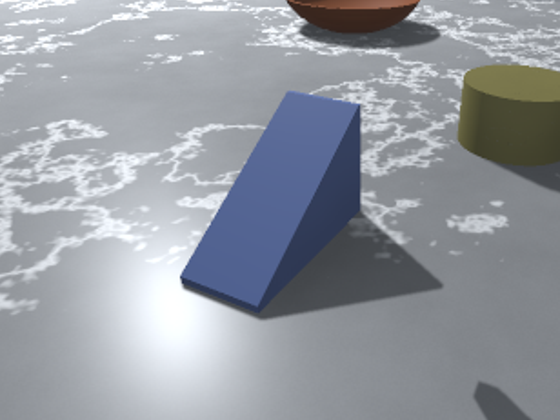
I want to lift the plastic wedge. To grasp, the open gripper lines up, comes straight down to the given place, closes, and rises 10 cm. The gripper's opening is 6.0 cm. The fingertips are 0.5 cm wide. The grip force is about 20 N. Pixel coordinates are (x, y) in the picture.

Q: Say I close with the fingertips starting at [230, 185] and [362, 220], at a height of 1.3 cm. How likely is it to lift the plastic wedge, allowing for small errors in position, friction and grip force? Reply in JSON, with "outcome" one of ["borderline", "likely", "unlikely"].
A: {"outcome": "likely"}
